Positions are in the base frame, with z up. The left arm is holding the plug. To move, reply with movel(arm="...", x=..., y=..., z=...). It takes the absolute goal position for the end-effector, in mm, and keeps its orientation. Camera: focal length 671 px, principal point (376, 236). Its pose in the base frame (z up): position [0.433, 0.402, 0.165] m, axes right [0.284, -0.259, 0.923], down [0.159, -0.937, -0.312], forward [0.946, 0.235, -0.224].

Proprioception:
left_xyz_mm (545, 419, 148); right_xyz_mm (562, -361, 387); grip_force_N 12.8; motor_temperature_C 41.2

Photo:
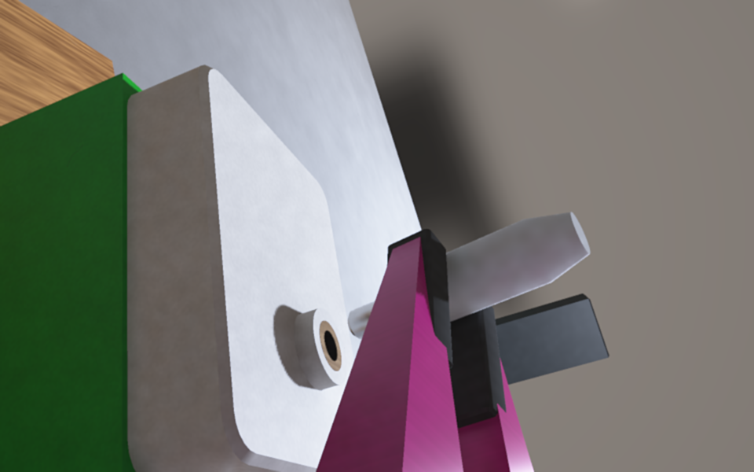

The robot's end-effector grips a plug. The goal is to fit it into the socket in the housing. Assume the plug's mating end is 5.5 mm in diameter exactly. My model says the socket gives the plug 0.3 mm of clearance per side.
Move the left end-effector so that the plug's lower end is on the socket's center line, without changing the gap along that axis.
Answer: movel(arm="left", x=555, y=418, z=148)
